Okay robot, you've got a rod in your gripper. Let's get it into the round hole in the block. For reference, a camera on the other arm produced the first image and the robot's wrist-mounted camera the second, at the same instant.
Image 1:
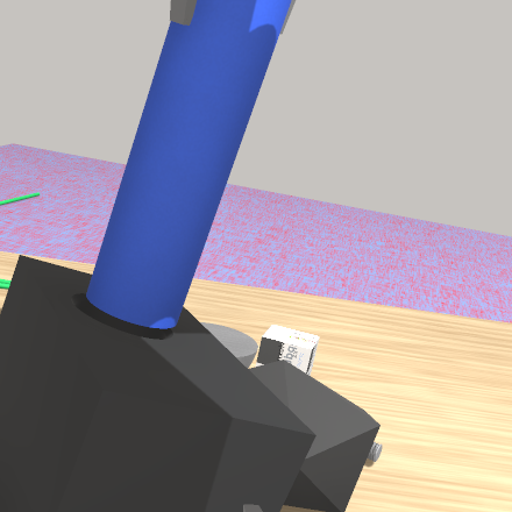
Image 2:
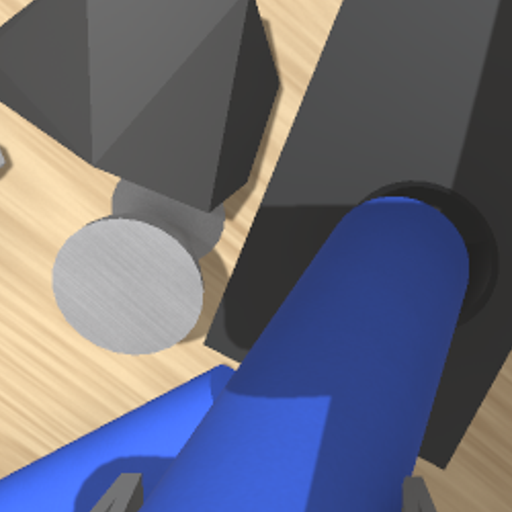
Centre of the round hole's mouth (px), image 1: (122,315)
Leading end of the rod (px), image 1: (131,308)
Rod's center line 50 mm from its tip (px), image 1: (185,146)
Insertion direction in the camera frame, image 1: [-0.34, 0.89, 0.29]
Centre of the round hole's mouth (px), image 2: (417,259)
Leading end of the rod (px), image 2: (396,266)
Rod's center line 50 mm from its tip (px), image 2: (344,375)
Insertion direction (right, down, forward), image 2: [0.25, -0.34, 0.91]
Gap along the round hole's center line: 2.4 mm
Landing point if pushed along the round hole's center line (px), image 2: (399,262)
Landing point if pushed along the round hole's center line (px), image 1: (129,315)

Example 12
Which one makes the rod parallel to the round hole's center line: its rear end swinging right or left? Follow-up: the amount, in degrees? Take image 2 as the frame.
Left, 3.3 degrees

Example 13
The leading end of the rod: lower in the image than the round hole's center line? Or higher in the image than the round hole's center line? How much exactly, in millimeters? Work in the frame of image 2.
Lower, 0.9 mm

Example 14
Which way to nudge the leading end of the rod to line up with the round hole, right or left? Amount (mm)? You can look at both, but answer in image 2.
Right, 3.7 mm

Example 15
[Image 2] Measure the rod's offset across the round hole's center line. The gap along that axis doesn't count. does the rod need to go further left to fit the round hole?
no

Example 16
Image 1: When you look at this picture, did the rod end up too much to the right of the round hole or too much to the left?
right
